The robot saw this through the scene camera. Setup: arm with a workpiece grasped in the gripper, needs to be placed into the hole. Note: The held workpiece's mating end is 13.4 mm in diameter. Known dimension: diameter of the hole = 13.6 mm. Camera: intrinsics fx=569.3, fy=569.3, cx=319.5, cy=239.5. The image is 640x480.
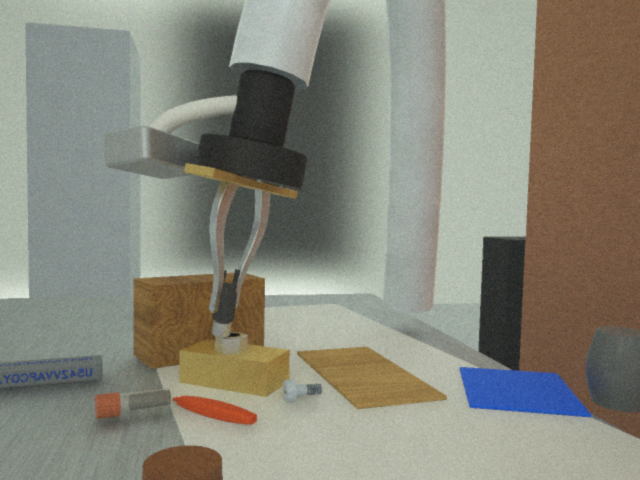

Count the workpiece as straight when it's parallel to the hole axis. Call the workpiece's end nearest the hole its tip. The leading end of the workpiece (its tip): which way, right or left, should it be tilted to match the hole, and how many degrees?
Right, 7°
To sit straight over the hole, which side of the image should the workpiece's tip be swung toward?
Right
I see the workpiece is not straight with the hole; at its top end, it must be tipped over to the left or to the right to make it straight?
It must be tipped to the left.
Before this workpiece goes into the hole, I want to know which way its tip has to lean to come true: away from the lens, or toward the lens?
Toward the lens
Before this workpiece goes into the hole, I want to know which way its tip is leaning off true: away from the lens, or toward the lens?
Away from the lens
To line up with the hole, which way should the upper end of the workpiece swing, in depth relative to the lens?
Away from the lens
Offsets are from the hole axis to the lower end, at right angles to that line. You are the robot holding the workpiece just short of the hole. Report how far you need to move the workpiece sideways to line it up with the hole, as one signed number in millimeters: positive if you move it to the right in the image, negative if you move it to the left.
+8.1 mm
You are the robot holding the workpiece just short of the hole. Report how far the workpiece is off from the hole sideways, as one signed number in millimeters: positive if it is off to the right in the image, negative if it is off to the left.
-8.1 mm
